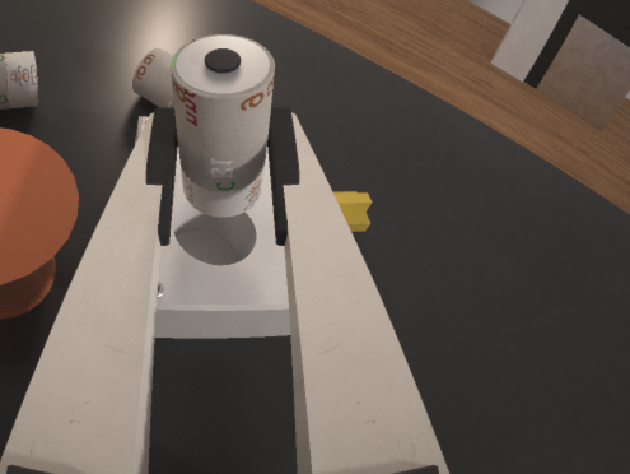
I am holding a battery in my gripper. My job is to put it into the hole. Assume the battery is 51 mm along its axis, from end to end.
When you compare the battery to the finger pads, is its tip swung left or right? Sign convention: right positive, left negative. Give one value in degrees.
0
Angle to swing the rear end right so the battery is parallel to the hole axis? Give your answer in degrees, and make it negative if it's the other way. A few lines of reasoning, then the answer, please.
Tip at (222, 184)
50 mm back along its center line: (222, 62)
If it were straight, that would be at (266, 56)
The difference has a component of 38.7 px left
At about 3.93 px/mm, that's 38.7 / 3.93 = 9.8 mm
Its rear end leans asin(9.8 / 50) = 11° that way, so its tip points right
=> 11
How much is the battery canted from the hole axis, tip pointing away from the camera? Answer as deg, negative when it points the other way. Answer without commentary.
9
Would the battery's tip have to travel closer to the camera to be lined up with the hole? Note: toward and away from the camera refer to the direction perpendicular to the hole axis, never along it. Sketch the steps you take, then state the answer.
Tip at (222, 184), hole at (215, 229)
Gap along the axis ≈ 13.2 mm
Pushed straight in, it lands at (213, 209)
Its miss has a component of 18.3 px farther from the camera
Scale that way ≈ 2.25 px/mm
Offset = 18.3 / 2.25 = 8.1 mm
=> Yes
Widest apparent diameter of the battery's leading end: 79 px
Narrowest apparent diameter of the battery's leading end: 63 px
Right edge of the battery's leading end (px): (261, 193)
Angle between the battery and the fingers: 90 degrees
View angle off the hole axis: 38 degrees
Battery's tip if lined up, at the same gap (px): (224, 204)
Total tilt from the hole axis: 14 degrees
